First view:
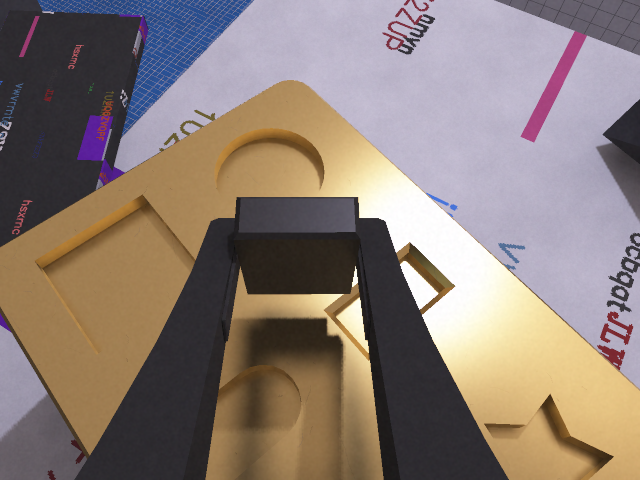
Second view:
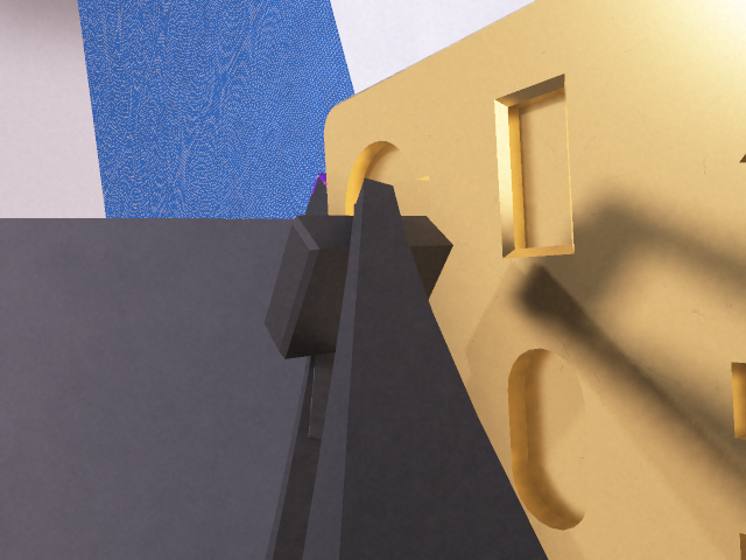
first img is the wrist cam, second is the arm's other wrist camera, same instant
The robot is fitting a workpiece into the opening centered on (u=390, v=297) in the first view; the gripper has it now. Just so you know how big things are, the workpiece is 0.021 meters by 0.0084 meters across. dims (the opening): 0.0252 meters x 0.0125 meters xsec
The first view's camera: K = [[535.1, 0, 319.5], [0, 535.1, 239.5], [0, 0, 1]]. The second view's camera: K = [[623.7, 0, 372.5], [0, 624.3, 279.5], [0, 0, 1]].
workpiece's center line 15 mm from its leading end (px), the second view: (346, 285)
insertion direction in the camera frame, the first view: [-0.02, 0.47, 0.88]
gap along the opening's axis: 14.7 mm
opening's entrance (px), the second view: (531, 171)
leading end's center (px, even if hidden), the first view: (299, 277)
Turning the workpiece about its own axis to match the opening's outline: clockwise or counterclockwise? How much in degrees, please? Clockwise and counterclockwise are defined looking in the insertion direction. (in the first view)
39 deg counterclockwise
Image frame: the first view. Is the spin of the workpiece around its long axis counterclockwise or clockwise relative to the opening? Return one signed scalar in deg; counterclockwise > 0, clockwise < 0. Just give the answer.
-39
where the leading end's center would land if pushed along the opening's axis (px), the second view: (484, 276)
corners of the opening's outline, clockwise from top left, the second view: (501, 106), (557, 86), (565, 244), (508, 249)
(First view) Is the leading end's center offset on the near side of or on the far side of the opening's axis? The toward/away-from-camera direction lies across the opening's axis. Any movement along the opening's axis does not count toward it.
near side
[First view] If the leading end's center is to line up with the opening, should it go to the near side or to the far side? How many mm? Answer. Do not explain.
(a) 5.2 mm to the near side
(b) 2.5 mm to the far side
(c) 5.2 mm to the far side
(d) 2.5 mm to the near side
c
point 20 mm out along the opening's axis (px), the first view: (404, 261)
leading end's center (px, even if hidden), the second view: (421, 280)
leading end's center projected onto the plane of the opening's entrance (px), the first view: (300, 302)
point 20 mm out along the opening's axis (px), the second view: (438, 166)
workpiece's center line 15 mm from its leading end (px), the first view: (298, 244)
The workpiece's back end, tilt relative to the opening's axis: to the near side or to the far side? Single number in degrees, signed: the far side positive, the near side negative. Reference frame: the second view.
0
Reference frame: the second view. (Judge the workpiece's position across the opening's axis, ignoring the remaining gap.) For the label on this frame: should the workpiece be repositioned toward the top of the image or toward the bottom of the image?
Top
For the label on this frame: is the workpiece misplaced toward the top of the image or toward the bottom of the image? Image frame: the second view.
Bottom
